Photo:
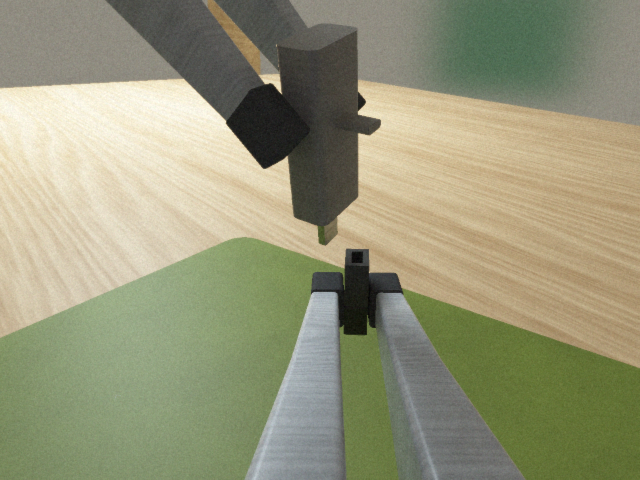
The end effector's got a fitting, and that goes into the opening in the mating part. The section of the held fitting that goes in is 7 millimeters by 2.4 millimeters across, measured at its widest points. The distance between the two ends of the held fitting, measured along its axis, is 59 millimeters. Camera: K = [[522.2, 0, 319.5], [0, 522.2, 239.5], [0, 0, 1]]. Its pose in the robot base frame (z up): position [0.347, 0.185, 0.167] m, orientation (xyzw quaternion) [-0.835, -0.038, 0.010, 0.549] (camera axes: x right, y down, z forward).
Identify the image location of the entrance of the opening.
(357, 257)
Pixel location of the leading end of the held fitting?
(328, 239)
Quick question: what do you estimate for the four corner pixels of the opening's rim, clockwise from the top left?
(351, 251), (362, 251), (362, 263), (351, 262)
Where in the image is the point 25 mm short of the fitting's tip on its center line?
(324, 165)
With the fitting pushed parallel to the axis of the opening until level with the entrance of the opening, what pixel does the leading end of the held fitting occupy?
(328, 250)
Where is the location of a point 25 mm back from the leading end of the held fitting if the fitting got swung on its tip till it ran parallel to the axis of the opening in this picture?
(328, 157)
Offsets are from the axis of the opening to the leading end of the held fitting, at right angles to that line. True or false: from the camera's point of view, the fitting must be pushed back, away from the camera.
False
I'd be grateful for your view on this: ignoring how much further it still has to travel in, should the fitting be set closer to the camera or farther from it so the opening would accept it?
closer
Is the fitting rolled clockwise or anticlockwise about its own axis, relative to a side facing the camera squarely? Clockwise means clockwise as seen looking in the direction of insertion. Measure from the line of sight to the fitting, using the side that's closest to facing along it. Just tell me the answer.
clockwise
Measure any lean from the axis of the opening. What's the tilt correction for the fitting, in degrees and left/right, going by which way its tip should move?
2° left
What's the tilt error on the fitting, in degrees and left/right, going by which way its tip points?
2° right
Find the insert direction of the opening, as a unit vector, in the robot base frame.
[0.03, 0.00, -1.00]
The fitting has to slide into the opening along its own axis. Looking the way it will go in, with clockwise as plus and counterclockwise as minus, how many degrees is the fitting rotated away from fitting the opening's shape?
+30°
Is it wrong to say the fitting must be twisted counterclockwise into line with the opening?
No
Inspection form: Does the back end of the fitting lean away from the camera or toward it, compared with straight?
The back end leans 14° toward the camera.
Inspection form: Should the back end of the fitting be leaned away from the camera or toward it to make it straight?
The back end should be leaned 14° away from the camera.
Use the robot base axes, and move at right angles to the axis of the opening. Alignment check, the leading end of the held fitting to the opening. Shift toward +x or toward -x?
+x
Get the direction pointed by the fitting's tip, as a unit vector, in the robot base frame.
[0.06, 0.24, -0.97]
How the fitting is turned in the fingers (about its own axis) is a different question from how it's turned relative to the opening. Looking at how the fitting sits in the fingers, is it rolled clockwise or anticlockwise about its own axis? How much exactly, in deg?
4° clockwise
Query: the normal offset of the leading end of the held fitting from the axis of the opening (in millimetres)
9.7
